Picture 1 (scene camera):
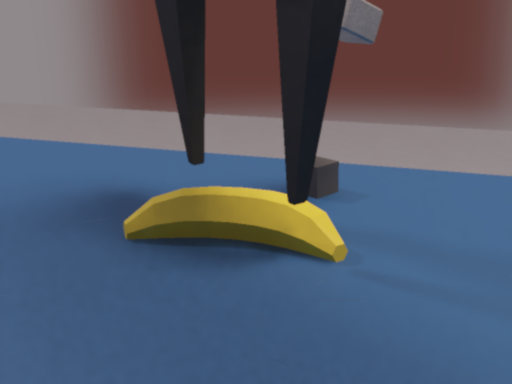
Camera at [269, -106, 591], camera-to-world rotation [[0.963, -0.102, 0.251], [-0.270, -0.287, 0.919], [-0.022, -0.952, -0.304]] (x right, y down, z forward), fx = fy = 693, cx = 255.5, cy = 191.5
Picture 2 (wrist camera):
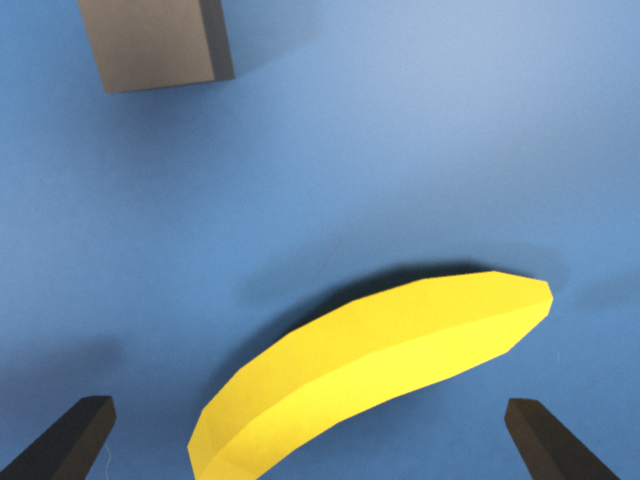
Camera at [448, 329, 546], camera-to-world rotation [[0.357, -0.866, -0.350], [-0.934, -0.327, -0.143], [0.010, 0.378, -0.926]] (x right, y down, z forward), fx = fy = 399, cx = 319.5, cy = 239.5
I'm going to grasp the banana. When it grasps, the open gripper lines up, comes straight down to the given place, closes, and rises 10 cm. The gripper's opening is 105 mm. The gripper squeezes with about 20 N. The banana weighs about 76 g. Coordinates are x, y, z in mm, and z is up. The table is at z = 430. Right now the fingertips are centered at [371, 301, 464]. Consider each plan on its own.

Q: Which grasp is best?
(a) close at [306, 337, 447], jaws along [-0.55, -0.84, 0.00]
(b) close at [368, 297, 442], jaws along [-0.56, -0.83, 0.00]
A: (b)
